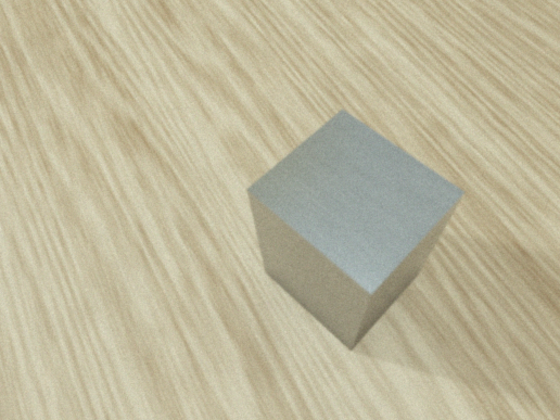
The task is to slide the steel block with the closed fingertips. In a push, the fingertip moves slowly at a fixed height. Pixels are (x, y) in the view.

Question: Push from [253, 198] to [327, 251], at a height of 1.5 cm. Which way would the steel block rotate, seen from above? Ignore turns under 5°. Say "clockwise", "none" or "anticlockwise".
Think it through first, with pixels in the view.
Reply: In the view, it goes mostly right.
The center of mass is at [347, 239]. Projected to the push's height, it's at [343, 261].
The push's line passes through the center of mass.
Pushing right, through the center of mass, slides it with almost no turn.
Answer: none
